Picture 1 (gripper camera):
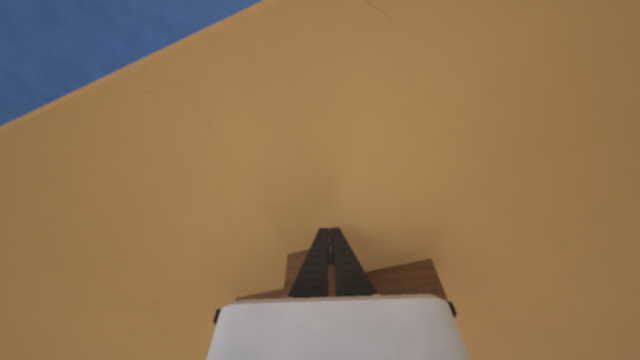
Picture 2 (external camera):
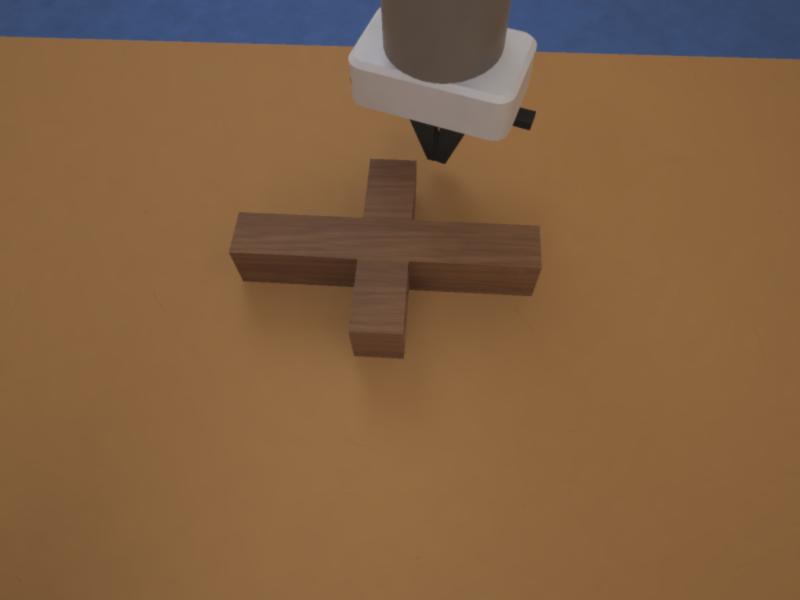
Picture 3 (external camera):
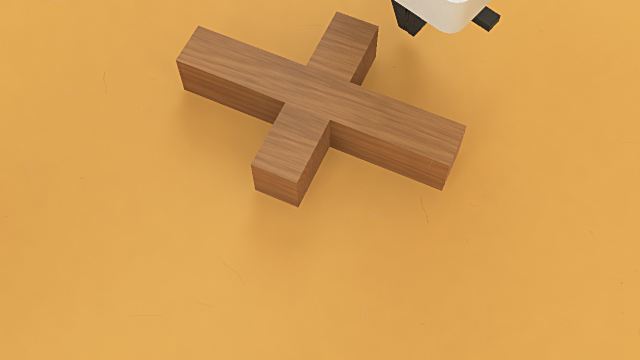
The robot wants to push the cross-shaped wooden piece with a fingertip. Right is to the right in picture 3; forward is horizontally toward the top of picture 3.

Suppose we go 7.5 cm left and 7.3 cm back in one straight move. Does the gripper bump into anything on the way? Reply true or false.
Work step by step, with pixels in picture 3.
Path of the gripper's tip: (408, 28) to (283, 131)
Height above the table: 0.8 cm to 0.8 cm
After 2.2 cm, a finger hits the cross-shaped wooden piece at (377, 27).
Answer: true
